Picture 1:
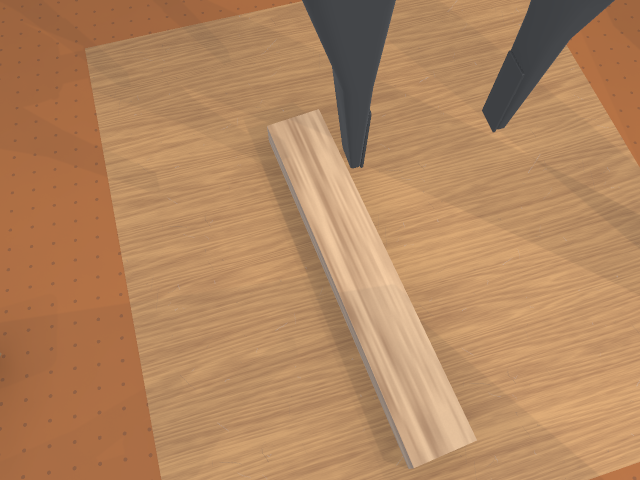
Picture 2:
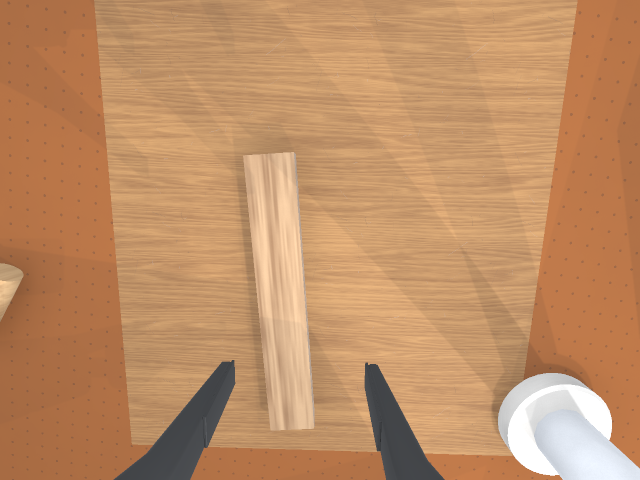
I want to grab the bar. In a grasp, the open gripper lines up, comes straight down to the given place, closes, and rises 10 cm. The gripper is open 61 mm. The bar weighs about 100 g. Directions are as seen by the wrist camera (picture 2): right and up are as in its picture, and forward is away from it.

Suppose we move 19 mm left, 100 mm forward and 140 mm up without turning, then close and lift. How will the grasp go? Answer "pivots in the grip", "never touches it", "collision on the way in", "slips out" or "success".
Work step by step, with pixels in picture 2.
Open fingertips: (243, 138) and (323, 139)
Their height above the table: 13 mm
Way in: clear.
Between the pads: nothing. They close 4 mm to the side of it.
Answer: never touches it

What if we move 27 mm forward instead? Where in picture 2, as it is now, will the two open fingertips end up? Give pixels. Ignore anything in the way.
(247, 352) and (358, 354)
